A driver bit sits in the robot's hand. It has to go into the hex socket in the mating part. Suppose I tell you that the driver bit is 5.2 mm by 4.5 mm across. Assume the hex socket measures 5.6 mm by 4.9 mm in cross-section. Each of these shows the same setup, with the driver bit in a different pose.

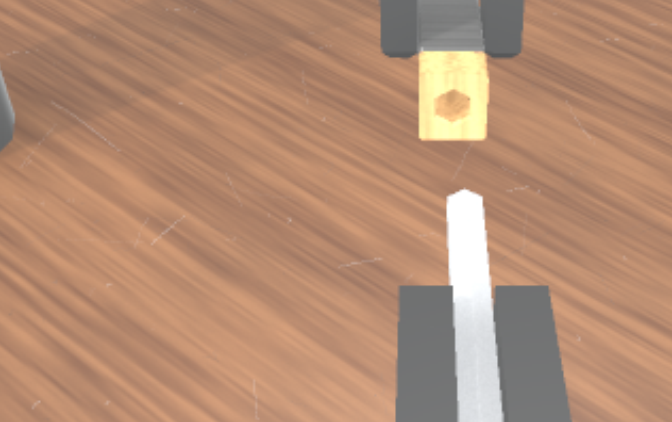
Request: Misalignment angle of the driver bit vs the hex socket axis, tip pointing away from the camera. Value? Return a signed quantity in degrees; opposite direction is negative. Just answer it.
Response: 0
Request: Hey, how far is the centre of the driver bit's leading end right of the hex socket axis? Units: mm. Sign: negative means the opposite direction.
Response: 1
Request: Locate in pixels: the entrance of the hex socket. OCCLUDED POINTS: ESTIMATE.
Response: [452, 108]
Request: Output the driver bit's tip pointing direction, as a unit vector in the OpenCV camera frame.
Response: [-0.02, -0.61, 0.79]
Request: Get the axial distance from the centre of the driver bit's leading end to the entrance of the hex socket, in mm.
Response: 21 mm

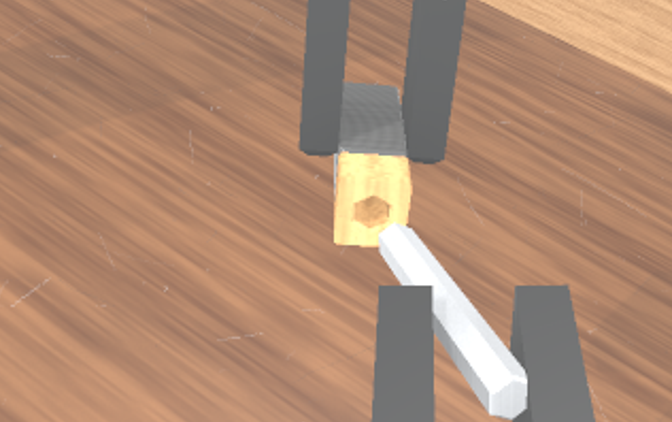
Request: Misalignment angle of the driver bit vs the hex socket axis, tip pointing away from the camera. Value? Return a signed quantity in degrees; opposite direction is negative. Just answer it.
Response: 10
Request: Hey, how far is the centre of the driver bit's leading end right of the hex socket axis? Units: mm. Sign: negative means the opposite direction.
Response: 3
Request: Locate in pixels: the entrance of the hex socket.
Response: [372, 214]
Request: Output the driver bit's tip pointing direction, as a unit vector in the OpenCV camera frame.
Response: [-0.34, -0.37, 0.86]
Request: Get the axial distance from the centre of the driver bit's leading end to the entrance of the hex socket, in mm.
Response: 9 mm

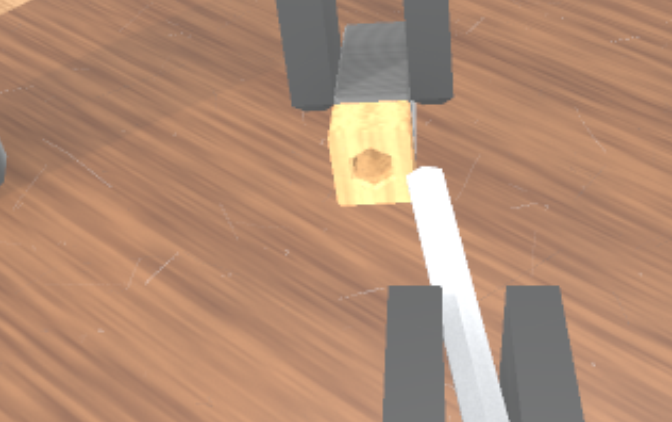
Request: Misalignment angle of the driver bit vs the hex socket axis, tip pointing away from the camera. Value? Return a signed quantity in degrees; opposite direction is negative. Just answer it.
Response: -15
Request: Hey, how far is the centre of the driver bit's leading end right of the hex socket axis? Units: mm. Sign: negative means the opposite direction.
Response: 7
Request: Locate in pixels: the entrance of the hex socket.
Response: [372, 169]
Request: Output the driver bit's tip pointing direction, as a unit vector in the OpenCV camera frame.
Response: [-0.20, -0.78, 0.59]
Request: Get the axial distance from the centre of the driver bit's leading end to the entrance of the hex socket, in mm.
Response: 2 mm
